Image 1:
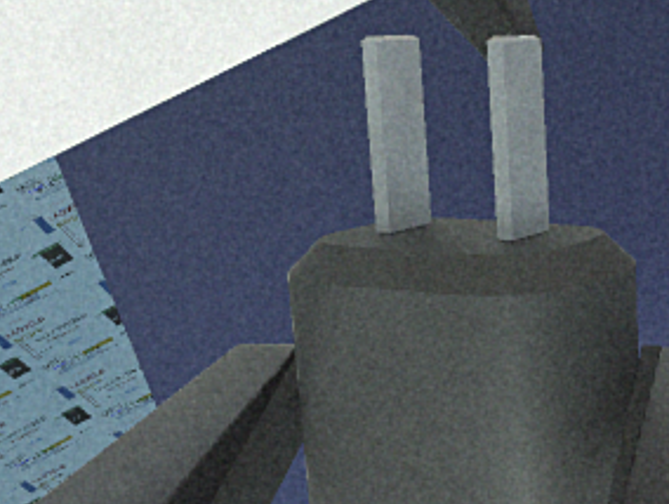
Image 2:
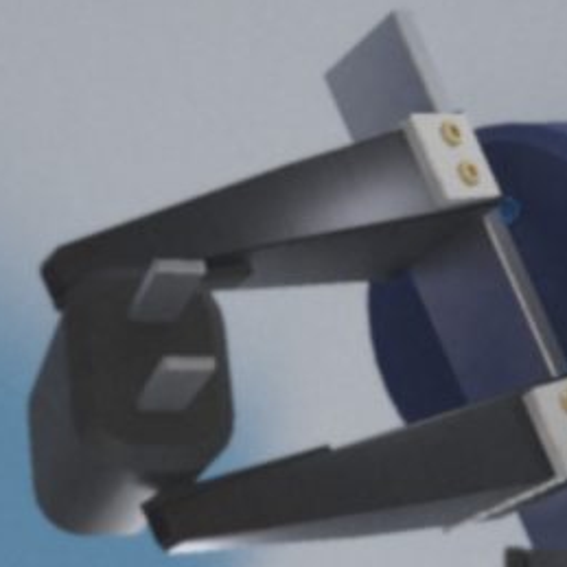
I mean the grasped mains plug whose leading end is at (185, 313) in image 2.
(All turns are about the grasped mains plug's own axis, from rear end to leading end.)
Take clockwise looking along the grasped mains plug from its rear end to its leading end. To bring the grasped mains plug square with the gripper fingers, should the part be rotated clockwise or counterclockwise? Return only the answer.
clockwise
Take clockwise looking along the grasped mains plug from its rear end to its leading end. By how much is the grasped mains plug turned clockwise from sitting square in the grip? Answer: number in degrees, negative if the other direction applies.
-18.1
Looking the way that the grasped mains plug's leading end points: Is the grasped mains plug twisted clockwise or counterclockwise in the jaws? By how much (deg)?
18.1° counterclockwise
